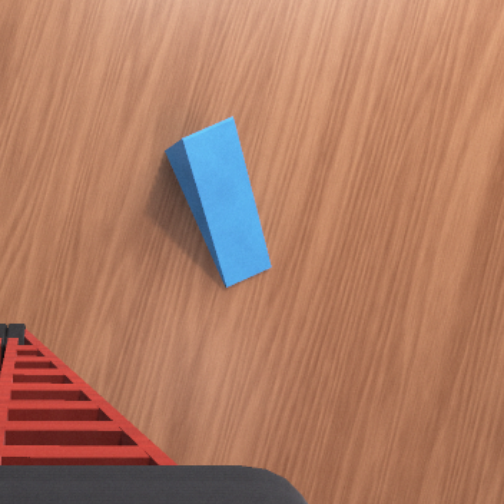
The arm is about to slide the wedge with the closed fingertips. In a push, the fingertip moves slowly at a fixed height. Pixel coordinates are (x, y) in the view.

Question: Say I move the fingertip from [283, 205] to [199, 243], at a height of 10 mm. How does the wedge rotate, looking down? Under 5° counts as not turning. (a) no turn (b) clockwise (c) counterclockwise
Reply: b
